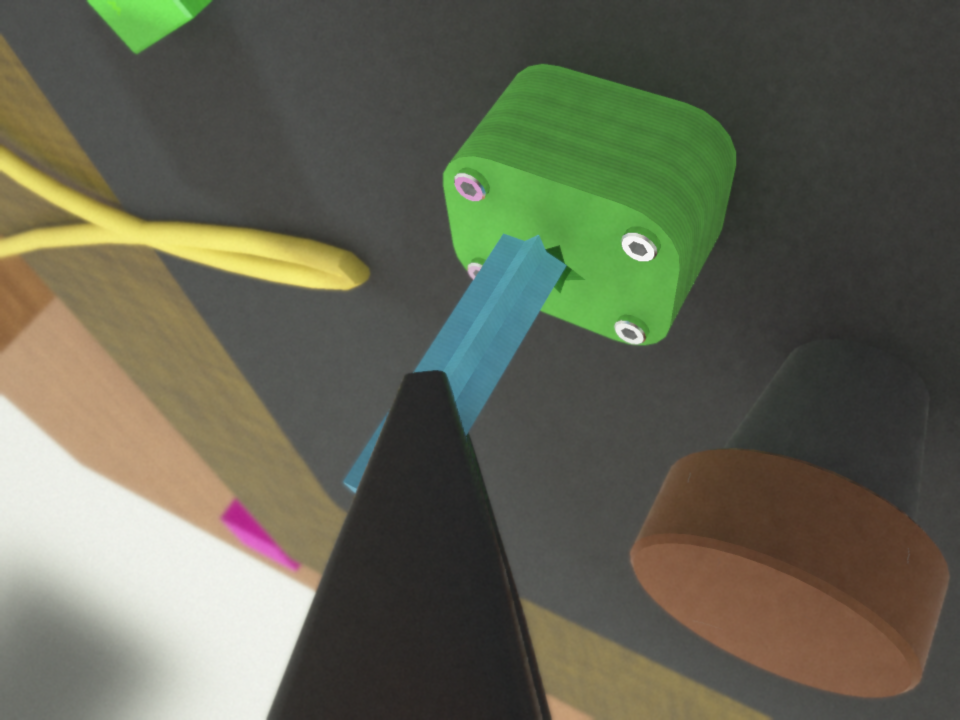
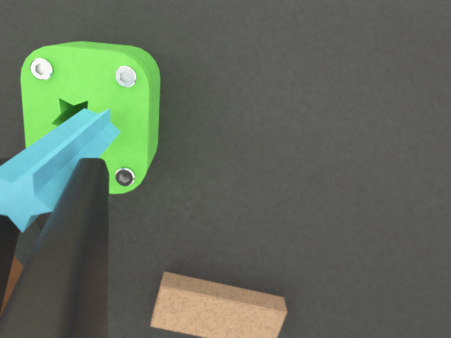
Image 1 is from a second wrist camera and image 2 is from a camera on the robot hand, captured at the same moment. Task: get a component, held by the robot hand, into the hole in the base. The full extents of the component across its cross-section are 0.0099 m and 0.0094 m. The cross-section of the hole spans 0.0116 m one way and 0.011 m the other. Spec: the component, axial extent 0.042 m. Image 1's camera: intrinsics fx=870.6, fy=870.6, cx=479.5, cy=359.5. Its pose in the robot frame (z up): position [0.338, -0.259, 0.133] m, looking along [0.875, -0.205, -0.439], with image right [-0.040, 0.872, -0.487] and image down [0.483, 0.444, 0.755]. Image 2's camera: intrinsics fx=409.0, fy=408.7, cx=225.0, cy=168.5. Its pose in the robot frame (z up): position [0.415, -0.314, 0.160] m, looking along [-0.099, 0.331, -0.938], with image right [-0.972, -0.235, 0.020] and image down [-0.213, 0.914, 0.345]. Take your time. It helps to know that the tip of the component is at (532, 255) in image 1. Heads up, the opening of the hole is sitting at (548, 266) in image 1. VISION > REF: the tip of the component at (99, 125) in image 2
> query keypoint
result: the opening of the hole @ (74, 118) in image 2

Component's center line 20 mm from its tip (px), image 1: (464, 365)
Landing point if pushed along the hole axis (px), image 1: (547, 233)
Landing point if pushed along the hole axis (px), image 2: (104, 121)
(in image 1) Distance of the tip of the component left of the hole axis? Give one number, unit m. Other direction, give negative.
0.0028
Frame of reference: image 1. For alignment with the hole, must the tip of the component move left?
No
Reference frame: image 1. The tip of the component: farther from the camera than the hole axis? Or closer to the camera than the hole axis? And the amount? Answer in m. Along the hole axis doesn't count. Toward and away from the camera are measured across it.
Closer, 0.0069 m
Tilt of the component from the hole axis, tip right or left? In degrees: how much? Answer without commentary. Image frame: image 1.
Left, 1°
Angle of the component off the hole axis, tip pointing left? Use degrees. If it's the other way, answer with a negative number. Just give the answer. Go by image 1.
1
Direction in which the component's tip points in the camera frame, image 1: [0.47, -0.77, 0.43]
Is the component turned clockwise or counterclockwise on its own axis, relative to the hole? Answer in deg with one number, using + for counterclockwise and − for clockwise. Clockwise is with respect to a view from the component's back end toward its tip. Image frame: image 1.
5
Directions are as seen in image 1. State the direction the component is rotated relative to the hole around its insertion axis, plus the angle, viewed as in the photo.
counterclockwise, 5°
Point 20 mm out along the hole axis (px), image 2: (41, 141)
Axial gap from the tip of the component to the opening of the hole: 0.0046 m
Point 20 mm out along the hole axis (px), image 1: (484, 367)
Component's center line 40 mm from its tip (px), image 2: (21, 196)
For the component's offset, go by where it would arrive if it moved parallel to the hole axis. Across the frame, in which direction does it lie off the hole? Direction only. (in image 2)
right
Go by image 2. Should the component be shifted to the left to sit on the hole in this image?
Yes
